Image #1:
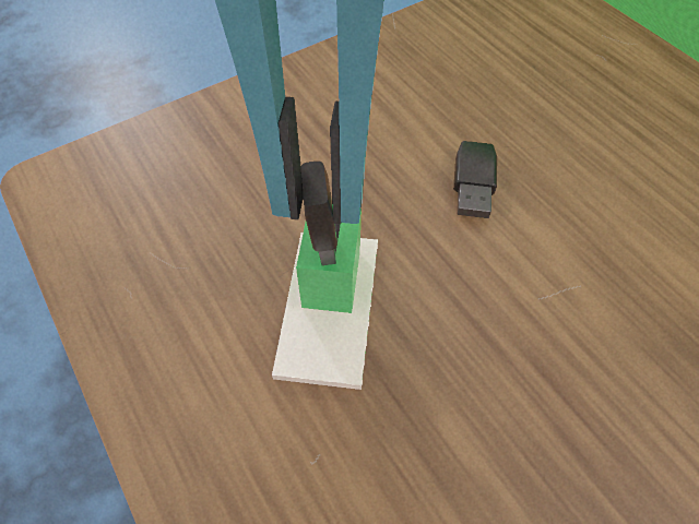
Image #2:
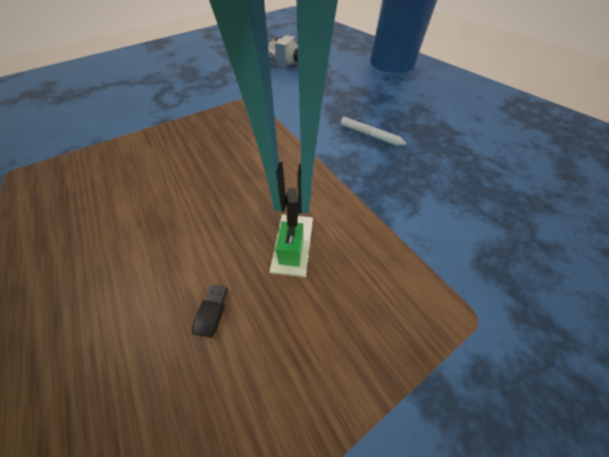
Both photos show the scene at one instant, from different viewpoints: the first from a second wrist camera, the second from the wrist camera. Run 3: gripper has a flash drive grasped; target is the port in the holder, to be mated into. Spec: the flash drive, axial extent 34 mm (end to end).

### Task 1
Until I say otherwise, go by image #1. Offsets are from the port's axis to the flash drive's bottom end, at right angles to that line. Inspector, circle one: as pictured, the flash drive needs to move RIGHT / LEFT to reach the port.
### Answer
Right

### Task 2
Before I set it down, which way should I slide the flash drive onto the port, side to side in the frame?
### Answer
Right

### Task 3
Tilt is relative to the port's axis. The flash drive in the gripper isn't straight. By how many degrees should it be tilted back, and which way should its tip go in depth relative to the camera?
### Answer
6°, tip toward the camera

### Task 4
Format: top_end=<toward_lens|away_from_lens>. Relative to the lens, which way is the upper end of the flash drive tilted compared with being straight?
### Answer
top_end=toward_lens

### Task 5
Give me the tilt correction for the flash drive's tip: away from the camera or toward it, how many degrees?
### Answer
Toward the camera, 6°

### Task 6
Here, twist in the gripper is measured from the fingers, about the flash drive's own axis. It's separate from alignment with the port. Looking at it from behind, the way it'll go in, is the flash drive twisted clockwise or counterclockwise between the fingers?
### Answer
counterclockwise

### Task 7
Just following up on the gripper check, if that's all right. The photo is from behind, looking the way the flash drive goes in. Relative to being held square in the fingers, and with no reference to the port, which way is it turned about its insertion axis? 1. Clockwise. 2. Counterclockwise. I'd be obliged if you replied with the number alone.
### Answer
2

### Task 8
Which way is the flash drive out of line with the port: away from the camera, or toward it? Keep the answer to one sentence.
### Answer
It is out of line toward the camera.

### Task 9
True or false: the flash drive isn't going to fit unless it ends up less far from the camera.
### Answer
False

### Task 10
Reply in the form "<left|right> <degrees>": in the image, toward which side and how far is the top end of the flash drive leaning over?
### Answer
left 4

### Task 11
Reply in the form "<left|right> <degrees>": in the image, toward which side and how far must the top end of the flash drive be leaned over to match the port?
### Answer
right 4

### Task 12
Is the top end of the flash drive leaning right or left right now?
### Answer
Left

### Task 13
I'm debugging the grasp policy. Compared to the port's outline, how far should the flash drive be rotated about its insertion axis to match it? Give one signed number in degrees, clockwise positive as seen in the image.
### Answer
13°
